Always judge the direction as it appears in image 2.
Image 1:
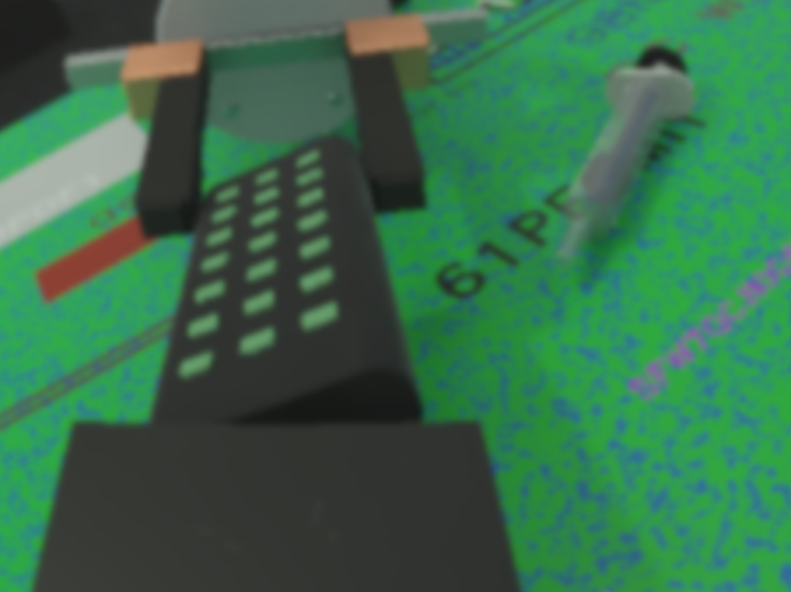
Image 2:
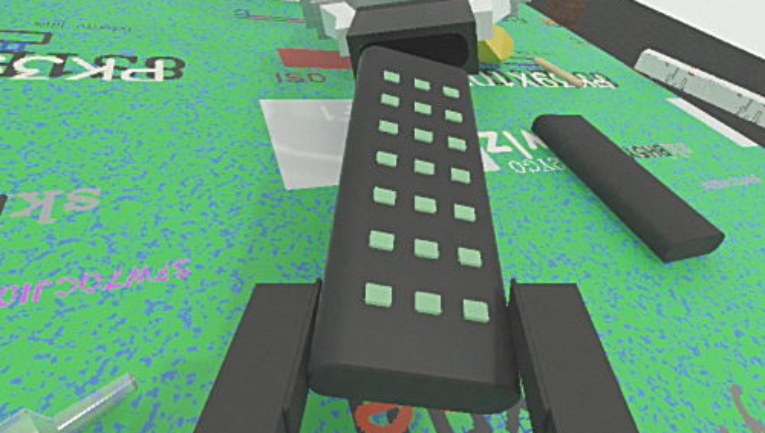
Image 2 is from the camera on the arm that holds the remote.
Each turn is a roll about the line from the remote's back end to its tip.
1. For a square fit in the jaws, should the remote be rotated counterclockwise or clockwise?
Counterclockwise
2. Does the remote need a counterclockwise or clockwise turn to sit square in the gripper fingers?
Counterclockwise
